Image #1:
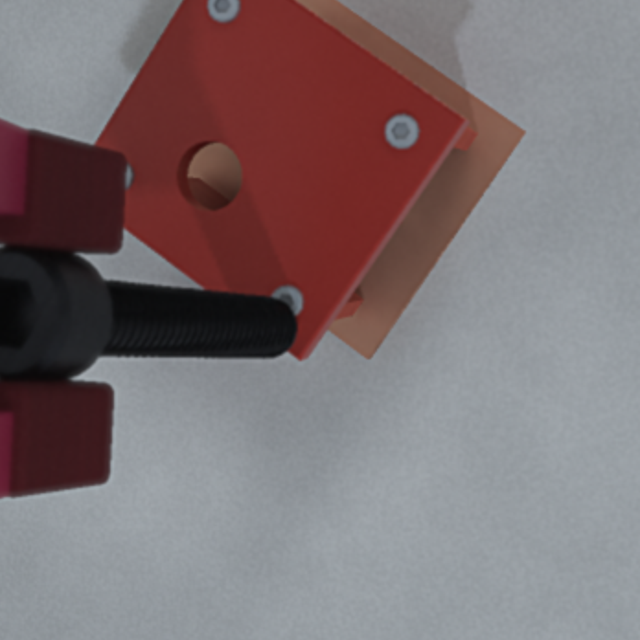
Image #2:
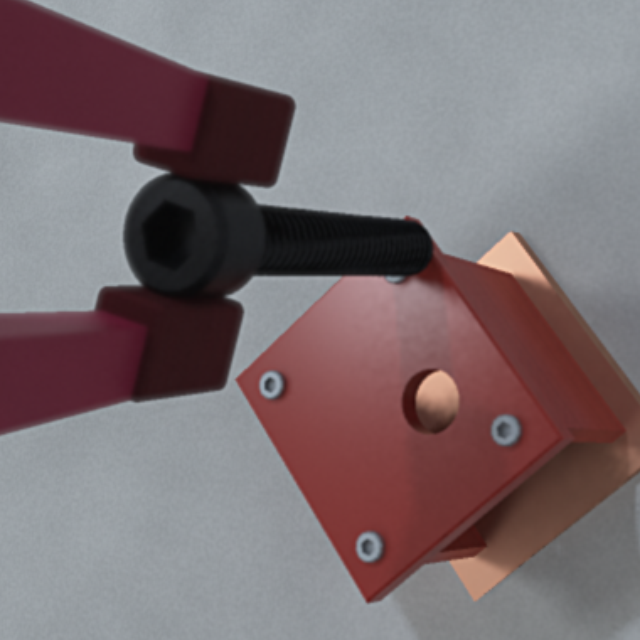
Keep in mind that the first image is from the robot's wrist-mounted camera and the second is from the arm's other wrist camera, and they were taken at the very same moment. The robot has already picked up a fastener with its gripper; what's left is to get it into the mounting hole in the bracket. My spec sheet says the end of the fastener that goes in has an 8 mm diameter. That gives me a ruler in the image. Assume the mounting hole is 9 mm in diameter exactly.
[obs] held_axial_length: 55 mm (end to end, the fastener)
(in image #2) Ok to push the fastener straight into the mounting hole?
No. Tilt the fastener's back end 6 degrees up in the image and 7 degrees farther from the camera, pivoting on its tip. Shift the fastener 20.0 mm down in the image and 6.7 mm closer to the camera. Then guide it straight in.
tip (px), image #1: (271, 327)
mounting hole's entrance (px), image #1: (209, 176)
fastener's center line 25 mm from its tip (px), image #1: (173, 322)
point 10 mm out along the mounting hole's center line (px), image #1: (179, 173)
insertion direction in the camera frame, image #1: [0.27, -0.09, 0.96]
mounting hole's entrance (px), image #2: (430, 401)
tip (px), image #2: (408, 248)
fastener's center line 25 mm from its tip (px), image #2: (320, 243)
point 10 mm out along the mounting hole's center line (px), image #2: (392, 398)
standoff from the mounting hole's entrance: 1.8 mm
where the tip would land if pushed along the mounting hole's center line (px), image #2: (415, 250)
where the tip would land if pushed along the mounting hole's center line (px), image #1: (275, 326)
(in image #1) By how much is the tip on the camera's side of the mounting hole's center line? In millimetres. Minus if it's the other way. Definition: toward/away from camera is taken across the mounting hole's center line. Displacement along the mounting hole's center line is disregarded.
7.5
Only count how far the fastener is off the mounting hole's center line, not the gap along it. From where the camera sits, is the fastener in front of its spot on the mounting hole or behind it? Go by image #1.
in front
